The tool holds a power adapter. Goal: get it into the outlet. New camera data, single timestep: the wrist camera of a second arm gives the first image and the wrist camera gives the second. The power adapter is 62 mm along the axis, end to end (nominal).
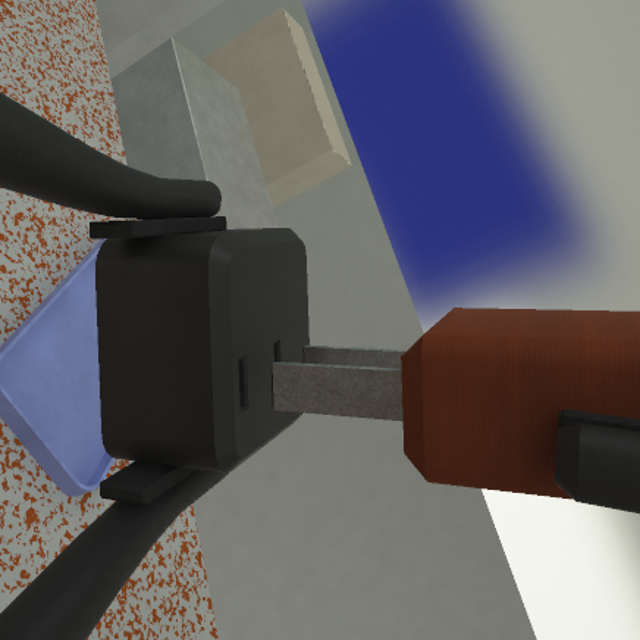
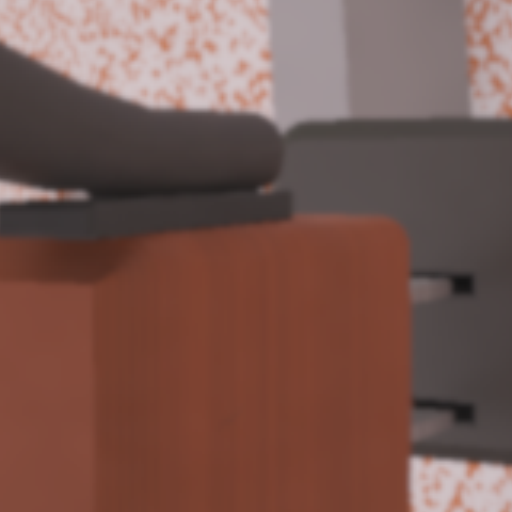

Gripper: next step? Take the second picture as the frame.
It's lined up and straight, so push it straight in.
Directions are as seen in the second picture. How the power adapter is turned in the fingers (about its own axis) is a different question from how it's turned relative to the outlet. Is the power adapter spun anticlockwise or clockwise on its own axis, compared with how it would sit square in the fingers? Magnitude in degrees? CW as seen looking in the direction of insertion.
0°
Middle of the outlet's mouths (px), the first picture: (261, 374)
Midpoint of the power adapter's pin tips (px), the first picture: (289, 375)
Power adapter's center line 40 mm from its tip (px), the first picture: (597, 395)
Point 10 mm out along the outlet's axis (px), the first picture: (326, 378)
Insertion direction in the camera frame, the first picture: [-0.91, 0.02, 0.42]
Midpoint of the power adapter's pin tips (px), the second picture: (423, 351)
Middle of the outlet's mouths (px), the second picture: (441, 348)
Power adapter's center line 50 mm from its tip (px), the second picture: (126, 428)
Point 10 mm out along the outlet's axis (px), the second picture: (398, 359)
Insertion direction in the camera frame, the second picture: [0.48, 0.01, 0.88]
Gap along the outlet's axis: 4 mm
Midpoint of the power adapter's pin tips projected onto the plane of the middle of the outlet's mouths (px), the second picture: (441, 346)
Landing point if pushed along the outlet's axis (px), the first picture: (262, 373)
